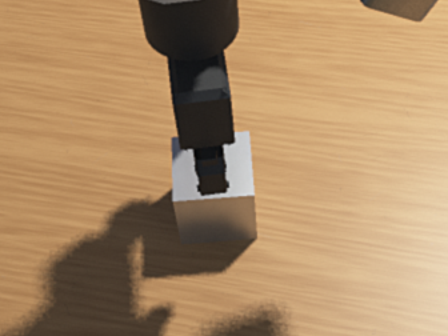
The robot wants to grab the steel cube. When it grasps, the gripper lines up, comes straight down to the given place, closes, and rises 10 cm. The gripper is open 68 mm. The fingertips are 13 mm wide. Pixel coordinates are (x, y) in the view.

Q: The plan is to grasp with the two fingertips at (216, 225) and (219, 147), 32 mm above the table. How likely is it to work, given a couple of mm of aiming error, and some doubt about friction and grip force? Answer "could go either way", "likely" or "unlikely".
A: likely
